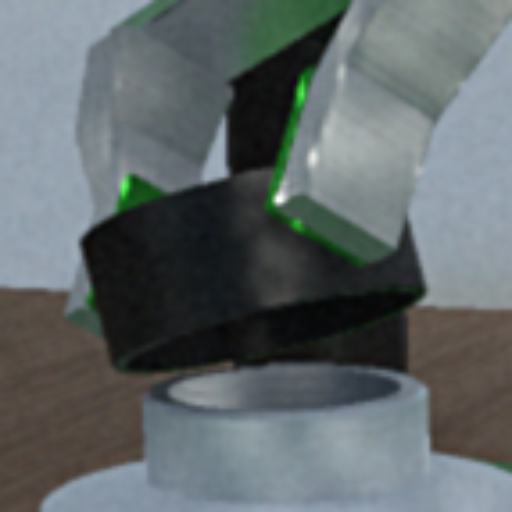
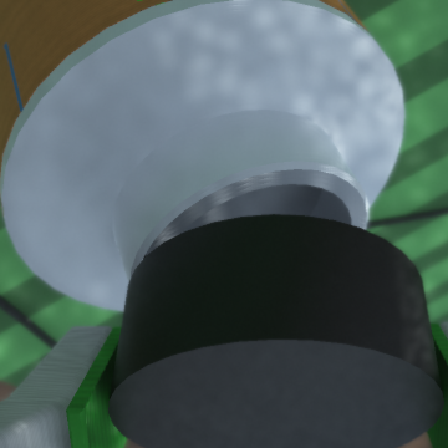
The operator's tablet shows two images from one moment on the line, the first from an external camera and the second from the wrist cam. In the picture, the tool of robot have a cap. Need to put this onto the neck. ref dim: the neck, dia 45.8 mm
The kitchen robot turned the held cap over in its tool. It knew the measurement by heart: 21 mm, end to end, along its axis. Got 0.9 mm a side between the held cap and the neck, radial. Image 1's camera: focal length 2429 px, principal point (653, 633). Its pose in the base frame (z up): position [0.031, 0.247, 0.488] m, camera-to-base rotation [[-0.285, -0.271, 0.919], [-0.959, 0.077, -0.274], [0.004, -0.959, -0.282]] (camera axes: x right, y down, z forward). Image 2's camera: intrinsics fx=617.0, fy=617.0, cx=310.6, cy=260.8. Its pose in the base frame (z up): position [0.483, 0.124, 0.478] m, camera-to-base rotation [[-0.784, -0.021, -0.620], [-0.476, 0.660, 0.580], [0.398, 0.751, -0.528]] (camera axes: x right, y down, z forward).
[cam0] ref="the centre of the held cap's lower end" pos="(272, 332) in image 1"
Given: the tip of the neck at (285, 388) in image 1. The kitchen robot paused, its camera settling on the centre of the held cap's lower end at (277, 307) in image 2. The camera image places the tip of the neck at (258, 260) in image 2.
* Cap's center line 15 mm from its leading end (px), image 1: (247, 242)
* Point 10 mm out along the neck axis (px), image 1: (283, 327)
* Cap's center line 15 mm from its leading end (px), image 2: (278, 386)
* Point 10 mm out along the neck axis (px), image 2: (278, 303)
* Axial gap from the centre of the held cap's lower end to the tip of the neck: 9.4 mm
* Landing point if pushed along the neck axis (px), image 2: (259, 267)
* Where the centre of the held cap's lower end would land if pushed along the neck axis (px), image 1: (274, 389)
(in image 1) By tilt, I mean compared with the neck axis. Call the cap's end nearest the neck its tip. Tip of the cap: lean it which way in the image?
Left
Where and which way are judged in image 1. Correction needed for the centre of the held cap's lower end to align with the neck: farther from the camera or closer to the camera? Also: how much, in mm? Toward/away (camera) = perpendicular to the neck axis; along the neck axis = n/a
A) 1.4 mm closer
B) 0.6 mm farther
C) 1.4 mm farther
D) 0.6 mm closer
C
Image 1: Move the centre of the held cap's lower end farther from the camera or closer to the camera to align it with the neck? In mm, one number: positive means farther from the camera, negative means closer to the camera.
+1.4
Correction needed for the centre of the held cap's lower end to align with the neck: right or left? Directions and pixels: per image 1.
Right
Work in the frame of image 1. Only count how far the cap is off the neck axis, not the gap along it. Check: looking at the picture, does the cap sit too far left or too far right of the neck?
Too far left
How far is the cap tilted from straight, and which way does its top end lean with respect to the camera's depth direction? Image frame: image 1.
17 degrees, top end away from the camera
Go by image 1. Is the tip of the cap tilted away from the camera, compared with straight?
No
